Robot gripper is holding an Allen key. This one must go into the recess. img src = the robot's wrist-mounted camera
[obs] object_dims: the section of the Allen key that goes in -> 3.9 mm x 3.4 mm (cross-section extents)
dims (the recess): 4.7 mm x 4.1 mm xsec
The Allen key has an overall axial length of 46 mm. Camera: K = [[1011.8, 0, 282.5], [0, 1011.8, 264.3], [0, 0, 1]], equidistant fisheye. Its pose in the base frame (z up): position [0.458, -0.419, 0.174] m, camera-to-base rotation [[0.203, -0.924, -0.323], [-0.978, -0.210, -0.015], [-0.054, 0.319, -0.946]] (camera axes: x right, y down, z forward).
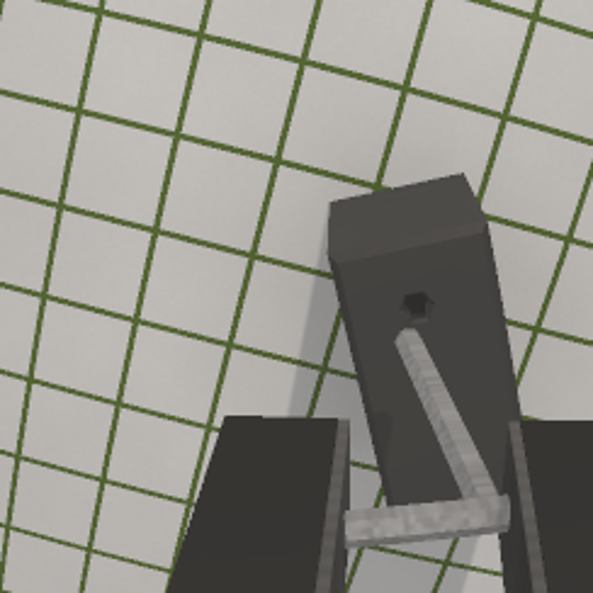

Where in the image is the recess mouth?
(417, 307)

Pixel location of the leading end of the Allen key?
(407, 339)

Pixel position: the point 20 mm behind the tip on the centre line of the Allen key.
(439, 406)

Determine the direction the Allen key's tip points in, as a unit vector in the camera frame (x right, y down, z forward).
[-0.09, -0.35, 0.93]

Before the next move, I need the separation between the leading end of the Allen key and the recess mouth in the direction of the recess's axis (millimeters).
9.7

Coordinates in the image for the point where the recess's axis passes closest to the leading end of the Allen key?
(421, 332)

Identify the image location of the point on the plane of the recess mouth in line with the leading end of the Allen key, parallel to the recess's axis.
(403, 314)

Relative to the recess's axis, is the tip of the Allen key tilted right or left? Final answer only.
Left

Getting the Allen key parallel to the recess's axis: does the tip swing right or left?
Right

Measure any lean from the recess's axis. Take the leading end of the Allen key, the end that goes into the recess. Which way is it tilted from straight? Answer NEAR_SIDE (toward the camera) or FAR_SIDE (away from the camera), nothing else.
NEAR_SIDE

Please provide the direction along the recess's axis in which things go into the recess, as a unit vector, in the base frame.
[0.00, 0.00, -1.00]

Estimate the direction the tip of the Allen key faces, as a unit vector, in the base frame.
[0.00, 0.14, -0.99]

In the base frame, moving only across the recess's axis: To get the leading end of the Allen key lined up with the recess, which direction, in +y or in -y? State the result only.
-y

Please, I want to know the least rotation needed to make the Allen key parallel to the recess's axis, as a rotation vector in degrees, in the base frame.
[-8, 0, 0]

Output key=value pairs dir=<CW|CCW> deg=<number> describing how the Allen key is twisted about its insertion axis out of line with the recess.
dir=CW deg=12

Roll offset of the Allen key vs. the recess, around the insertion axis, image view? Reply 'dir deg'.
cw 12
